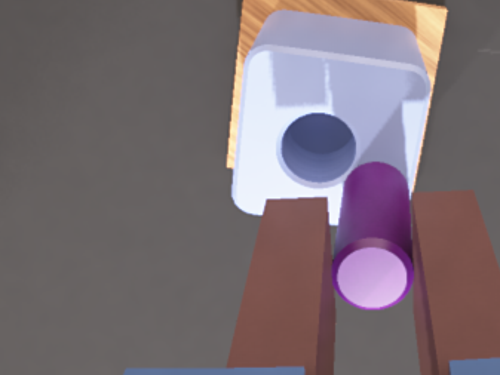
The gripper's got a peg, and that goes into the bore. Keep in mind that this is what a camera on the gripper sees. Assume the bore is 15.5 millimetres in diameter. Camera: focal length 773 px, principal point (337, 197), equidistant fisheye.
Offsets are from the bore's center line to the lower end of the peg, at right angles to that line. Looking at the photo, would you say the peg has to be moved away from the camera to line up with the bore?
No

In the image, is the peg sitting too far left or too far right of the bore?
Right

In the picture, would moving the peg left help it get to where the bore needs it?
Yes

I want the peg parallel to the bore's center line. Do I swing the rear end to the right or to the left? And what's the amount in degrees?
2° right

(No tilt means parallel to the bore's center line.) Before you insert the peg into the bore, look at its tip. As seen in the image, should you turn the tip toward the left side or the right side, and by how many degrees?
The left side, 2 degrees

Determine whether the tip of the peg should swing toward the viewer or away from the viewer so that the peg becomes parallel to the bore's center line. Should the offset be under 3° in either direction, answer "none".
none
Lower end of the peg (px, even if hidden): (375, 190)
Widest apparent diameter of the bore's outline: 76 px
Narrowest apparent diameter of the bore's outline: 70 px
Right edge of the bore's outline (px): (356, 150)
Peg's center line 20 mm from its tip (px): (374, 233)
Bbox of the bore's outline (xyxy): [280, 113, 356, 184]
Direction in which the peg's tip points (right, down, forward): [0.06, -0.40, 0.91]
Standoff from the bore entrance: 0.4 mm
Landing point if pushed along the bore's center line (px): (375, 189)
